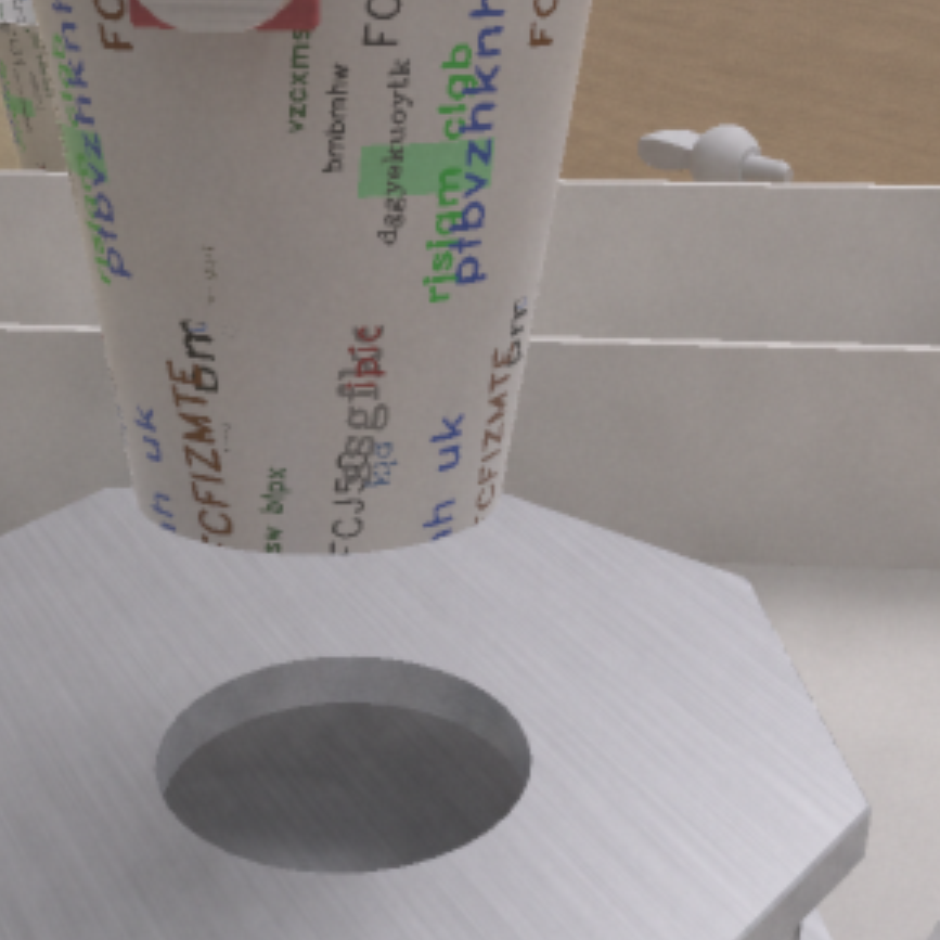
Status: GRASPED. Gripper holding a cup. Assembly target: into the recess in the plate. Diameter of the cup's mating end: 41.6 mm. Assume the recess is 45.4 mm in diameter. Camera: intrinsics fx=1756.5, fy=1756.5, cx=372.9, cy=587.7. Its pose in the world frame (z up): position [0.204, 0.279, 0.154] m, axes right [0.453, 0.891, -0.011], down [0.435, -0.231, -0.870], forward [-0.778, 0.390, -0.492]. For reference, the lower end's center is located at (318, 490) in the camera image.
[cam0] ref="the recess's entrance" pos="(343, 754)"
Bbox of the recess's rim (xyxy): [155, 656, 530, 872]
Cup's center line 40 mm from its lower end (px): (314, 133)
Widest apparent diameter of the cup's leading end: 363 px
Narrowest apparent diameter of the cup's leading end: 116 px
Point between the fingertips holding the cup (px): (309, 5)
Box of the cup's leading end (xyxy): [136, 438, 499, 554]
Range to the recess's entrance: 21.4 cm
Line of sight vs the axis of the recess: 55 deg
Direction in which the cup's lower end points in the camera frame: [0.00, 0.93, 0.37]
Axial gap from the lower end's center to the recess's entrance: 32.9 mm
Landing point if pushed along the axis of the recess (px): (325, 729)
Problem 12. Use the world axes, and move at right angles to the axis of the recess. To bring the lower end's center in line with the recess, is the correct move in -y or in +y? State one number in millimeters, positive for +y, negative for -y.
-0.5
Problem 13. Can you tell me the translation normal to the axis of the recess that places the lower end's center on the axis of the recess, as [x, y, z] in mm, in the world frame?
[6.0, -0.5, 0.0]
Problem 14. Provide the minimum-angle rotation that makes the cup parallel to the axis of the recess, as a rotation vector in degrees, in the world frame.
[4, 7, 0]
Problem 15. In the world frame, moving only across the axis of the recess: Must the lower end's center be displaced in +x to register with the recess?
Yes
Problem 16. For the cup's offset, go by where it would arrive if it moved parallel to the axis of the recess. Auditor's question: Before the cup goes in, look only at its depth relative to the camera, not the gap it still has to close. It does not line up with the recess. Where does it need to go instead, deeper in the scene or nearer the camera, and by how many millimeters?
Nearer the camera, 5.6 mm
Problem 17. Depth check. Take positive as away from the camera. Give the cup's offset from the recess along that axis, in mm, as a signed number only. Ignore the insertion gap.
+5.6
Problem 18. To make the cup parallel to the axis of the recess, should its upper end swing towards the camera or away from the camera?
Towards
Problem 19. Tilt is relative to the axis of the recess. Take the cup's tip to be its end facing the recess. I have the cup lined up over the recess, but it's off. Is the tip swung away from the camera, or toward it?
Toward the camera.
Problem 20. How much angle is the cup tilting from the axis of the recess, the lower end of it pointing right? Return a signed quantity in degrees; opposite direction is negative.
-1
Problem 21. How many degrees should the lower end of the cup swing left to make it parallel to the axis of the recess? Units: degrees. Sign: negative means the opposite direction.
-1
